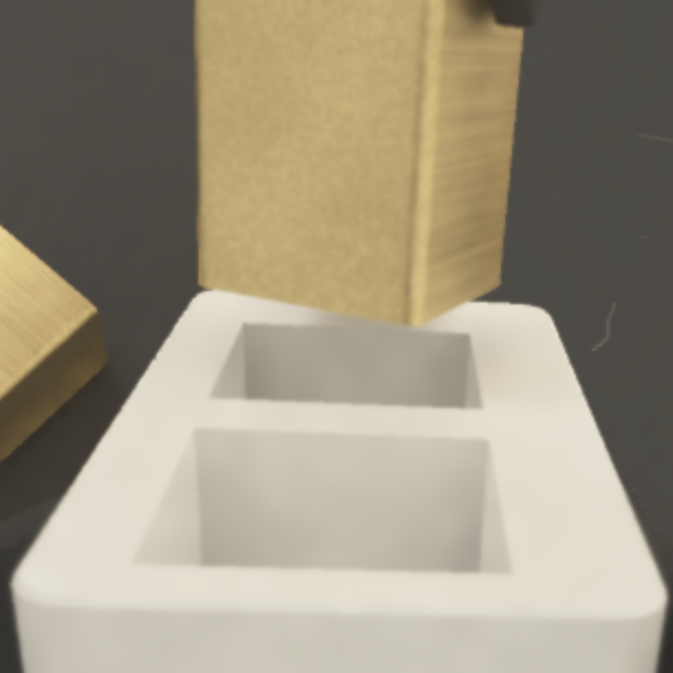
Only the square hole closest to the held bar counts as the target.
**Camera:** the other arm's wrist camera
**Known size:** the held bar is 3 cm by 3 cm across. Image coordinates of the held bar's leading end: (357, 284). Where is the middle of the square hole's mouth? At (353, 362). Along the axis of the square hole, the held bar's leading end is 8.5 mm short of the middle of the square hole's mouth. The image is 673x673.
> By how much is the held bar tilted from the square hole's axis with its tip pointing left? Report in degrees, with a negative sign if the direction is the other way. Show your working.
Tip at (357, 284)
30 mm back along its center line: (367, 32)
If it were straight, that would be at (360, 32)
The difference has a component of 7.3 px right
At about 8.52 px/mm, that's 7.3 / 8.52 = 0.9 mm
Its back end leans asin(0.9 / 30) = 2° that way, so its tip points left
Final answer: 2
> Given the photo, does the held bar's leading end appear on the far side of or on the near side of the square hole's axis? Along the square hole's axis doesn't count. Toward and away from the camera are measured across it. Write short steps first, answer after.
Tip at (357, 284), square hole at (353, 362)
Gap along the axis ≈ 8.5 mm
Pushed straight in, it lands at (356, 348)
Its miss has a component of 14.4 px to the far side
Scale that way ≈ 2.3 px/mm
Offset = 14.4 / 2.3 = 6.3 mm
Final answer: far side
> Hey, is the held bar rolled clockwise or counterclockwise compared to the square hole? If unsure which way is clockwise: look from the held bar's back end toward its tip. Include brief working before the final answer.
Across its tip, its midline runs from (255, 266) to (464, 304)
Matched to the square hole, that would run from (239, 275) to (471, 293)
So it's rolled about 24° clockwise
Final answer: clockwise
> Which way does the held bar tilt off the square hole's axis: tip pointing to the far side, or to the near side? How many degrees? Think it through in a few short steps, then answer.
If it were straight, the held bar would be seen about 76° from end-on
It's seen about 77° from end-on
Its back end leans 77 - 76 = 1° to the far side, so its tip points to the near side
Final answer: 1° to the near side
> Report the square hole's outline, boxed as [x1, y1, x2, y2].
[207, 322, 483, 409]
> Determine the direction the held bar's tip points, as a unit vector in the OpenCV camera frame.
[-0.10, 0.90, 0.42]
